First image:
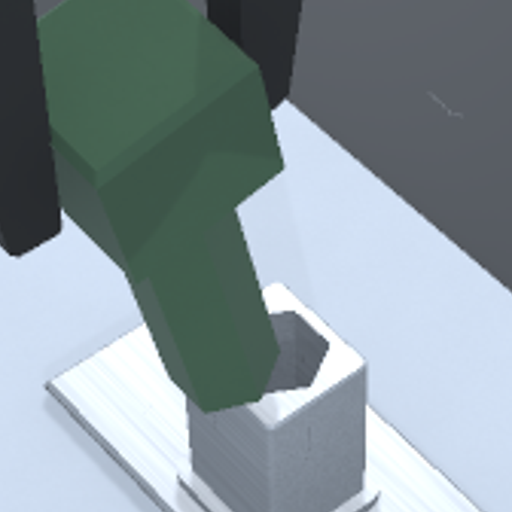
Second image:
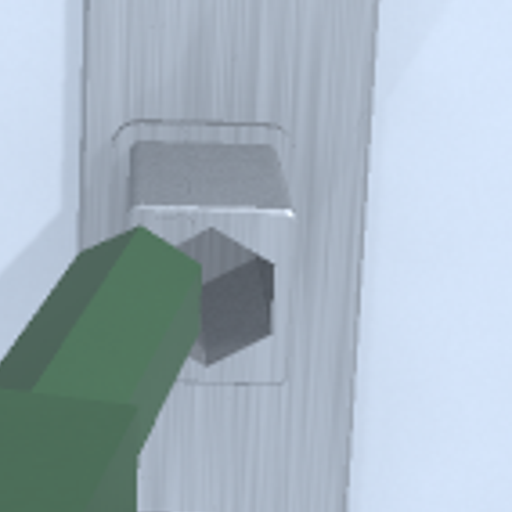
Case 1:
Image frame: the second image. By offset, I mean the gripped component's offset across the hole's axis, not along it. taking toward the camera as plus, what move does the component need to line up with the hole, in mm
-2 mm
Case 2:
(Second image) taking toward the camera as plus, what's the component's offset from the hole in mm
+2 mm
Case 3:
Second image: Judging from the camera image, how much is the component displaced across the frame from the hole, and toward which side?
7 mm toward the left
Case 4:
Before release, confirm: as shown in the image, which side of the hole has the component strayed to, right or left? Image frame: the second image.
Left
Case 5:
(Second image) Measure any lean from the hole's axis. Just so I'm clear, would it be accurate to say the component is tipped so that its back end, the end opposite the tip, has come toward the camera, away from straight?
No
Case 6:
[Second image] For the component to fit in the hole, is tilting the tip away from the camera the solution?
Yes
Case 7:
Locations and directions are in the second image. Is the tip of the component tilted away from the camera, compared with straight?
No
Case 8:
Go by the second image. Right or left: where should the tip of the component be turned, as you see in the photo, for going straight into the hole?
left
